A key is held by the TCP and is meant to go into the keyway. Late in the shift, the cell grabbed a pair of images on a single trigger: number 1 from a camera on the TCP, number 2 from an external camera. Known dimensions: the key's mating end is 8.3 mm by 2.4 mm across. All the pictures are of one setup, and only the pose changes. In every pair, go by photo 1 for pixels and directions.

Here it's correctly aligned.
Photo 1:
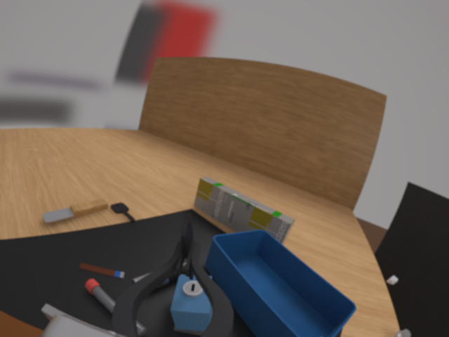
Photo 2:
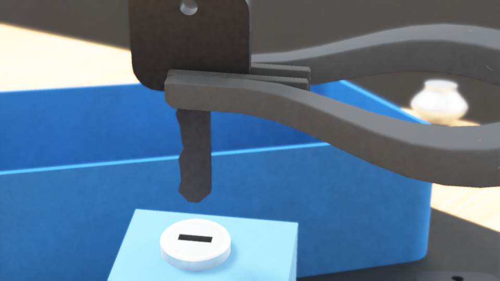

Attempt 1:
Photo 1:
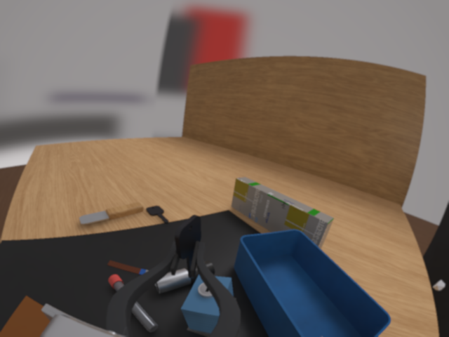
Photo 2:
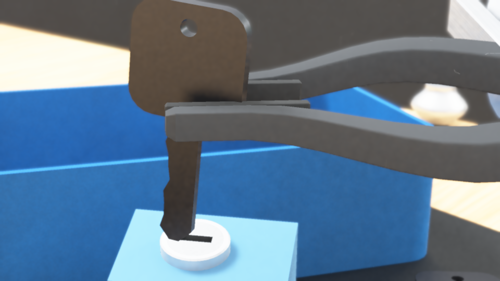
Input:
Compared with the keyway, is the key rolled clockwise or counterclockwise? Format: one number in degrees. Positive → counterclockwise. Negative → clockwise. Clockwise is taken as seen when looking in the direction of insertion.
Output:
-11.3
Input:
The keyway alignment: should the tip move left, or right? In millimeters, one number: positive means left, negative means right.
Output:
-10.3
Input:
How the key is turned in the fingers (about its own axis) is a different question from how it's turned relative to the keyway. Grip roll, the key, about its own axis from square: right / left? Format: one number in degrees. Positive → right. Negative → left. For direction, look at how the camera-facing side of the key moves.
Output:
-24.9
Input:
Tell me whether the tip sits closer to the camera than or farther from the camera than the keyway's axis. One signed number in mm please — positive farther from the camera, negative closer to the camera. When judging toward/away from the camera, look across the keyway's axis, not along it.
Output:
+8.2
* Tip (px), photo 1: (192, 276)
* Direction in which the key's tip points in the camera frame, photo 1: [-0.03, 0.95, 0.32]
